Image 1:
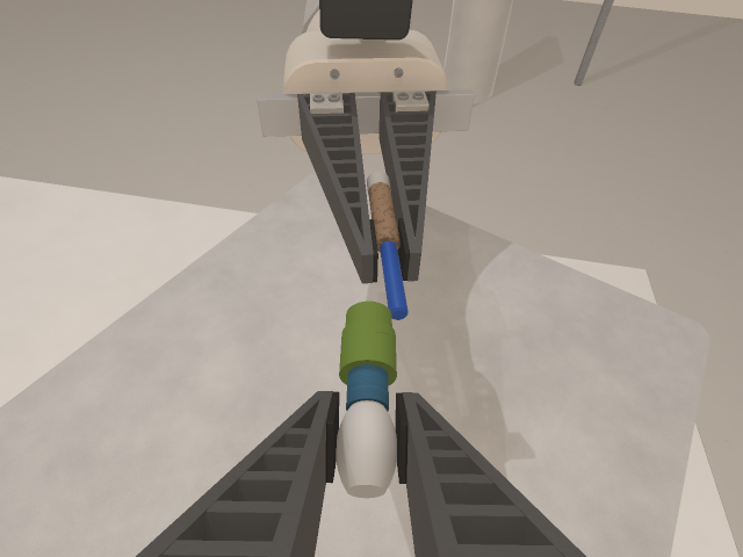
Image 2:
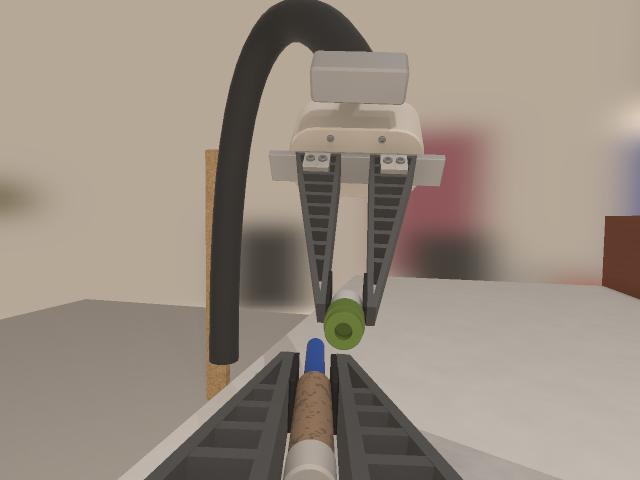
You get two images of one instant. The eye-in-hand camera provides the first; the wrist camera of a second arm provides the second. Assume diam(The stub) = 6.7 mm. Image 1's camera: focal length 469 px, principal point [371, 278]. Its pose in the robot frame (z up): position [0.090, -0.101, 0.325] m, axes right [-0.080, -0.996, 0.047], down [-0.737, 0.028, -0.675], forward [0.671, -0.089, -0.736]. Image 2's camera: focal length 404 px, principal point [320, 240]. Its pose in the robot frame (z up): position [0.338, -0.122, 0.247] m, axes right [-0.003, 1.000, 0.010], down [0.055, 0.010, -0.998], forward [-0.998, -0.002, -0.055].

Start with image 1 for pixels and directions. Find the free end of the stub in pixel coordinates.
[398, 315]

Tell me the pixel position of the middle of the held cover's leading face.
[369, 315]

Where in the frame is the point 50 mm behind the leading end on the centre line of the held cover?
[366, 469]

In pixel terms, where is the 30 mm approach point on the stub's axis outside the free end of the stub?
[411, 393]

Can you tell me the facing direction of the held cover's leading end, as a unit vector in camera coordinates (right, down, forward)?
[0.01, -0.73, 0.68]

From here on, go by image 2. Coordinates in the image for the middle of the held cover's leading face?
[343, 331]

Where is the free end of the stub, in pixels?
[315, 345]

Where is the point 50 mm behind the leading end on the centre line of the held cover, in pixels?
[346, 303]

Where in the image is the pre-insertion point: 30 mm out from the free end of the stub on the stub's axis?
[316, 323]

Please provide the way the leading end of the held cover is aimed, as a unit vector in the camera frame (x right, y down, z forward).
[-0.09, 0.06, -0.99]

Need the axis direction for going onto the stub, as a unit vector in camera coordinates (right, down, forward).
[0.00, 0.08, -1.00]

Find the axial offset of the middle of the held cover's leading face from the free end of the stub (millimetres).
3.2 mm

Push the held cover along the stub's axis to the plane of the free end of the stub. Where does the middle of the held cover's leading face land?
[343, 334]

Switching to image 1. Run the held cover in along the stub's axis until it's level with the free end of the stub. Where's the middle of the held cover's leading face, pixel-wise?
[368, 307]

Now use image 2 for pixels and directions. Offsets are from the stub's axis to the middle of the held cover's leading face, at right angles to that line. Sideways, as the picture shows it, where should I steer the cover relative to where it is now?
Further left

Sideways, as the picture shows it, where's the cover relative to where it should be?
Too far right

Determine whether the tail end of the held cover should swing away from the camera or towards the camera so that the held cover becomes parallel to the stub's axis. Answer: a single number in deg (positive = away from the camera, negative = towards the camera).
-1.4

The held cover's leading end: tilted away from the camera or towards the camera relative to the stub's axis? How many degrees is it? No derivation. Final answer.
Towards, 1.4 degrees

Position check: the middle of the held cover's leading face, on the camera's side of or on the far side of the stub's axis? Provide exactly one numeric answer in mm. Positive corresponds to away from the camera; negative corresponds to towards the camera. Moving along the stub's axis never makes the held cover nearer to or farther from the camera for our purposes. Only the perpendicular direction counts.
-3.9

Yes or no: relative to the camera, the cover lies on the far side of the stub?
No
